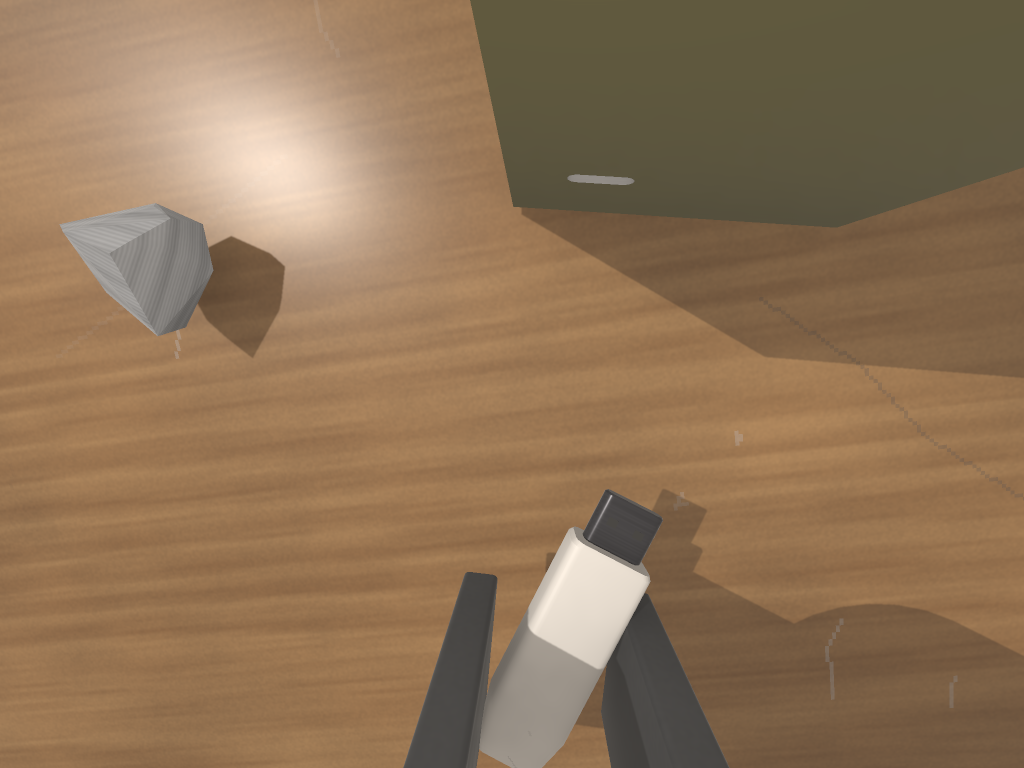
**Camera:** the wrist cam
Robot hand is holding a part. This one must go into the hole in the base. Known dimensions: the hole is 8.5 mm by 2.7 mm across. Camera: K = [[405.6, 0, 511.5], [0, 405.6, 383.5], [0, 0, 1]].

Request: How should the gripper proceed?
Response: Swing the part's rear end 20 degrees to the right and 12 degrees away from the viewer, pivoting on its leading end. Move the part 9.0 mm to the left and 3.4 mm away from the viewer. Then guide it straight in.
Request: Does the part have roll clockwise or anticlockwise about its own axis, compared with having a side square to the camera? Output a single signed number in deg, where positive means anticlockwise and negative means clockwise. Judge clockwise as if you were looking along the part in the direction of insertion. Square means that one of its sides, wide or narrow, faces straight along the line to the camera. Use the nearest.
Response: -21
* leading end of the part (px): x=634, y=503
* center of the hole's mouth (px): x=600, y=179
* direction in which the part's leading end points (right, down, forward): [0.45, -0.89, -0.04]
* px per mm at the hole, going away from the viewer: 2.8
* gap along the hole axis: 41.0 mm
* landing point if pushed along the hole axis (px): x=678, y=168
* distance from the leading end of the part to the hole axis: 9.6 mm
